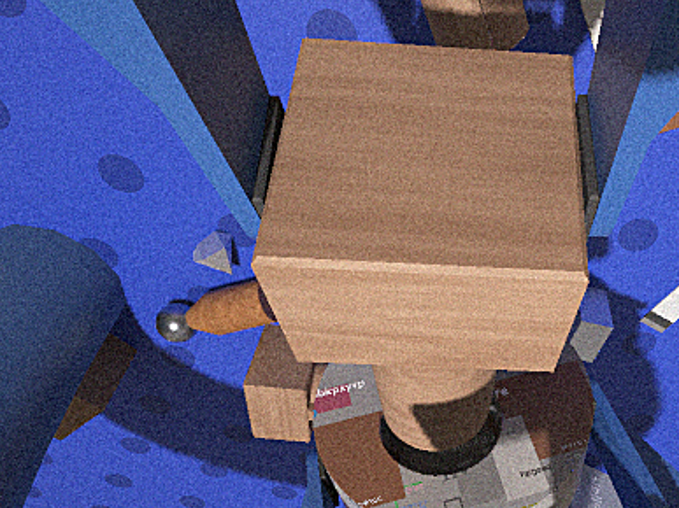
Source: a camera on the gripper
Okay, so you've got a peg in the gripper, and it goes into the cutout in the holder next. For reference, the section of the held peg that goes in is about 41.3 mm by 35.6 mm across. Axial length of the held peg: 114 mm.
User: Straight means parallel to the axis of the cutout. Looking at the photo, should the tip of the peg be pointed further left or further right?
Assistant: It should be pointed further right.
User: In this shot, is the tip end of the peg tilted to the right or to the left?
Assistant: It's tilted to the left.
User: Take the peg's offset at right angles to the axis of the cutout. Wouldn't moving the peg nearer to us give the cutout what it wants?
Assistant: Yes
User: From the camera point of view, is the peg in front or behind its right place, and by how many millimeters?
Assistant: Behind, 4.1 mm
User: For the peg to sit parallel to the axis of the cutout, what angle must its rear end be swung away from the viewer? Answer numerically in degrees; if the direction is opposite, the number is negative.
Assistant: 12
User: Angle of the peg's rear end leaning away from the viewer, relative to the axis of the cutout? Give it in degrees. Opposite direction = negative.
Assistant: -12
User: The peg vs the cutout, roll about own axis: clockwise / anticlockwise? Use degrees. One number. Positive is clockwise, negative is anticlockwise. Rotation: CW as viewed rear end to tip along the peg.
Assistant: 17
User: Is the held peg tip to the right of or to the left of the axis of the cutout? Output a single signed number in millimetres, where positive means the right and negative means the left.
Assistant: -0.5
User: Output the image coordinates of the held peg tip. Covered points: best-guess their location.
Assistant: (436, 400)
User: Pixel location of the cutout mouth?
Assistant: (441, 418)
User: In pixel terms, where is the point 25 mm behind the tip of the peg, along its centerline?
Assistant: (435, 368)
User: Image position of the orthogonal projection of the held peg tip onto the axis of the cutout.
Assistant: (439, 410)
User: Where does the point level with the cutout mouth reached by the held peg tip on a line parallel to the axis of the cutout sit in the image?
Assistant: (437, 408)
